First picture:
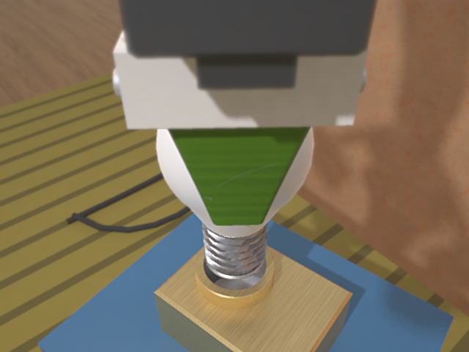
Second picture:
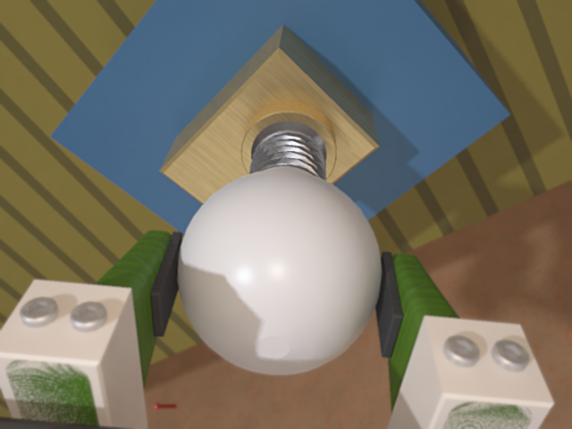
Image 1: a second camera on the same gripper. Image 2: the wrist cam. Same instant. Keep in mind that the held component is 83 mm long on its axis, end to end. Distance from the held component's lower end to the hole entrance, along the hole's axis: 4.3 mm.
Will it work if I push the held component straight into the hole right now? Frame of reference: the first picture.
Yes. It's lined up and straight, so push it straight in.
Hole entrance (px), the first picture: (234, 263)
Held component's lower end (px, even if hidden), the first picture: (235, 256)
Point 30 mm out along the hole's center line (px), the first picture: (235, 212)
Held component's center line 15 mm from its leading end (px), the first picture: (235, 231)
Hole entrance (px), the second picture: (288, 155)
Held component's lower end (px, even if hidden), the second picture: (289, 162)
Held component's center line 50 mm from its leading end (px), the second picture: (281, 252)
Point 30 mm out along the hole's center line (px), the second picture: (284, 202)
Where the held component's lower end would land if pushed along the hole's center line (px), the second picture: (289, 156)
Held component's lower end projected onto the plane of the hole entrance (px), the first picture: (235, 262)
